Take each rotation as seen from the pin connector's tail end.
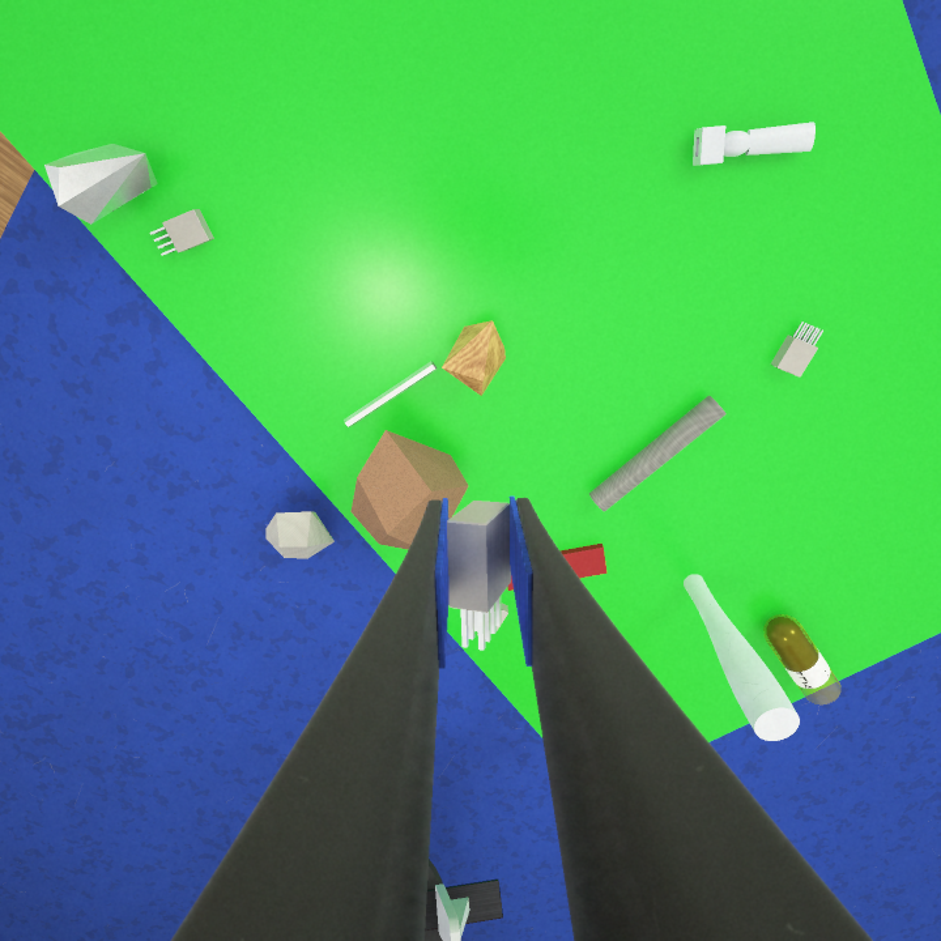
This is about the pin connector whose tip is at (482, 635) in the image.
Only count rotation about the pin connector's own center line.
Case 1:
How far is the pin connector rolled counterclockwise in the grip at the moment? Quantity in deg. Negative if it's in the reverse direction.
-21
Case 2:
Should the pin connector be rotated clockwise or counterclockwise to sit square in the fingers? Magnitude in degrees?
21° counterclockwise
